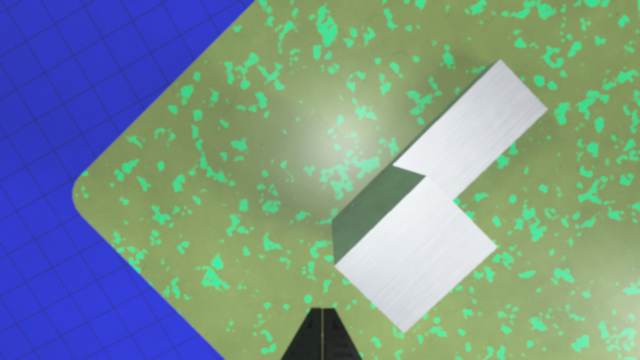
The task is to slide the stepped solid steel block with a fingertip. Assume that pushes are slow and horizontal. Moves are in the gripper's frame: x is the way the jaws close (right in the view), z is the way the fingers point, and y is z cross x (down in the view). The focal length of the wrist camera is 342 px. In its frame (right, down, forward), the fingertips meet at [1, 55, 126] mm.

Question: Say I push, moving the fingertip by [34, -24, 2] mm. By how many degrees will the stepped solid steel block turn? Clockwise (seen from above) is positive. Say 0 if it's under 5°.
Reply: -7
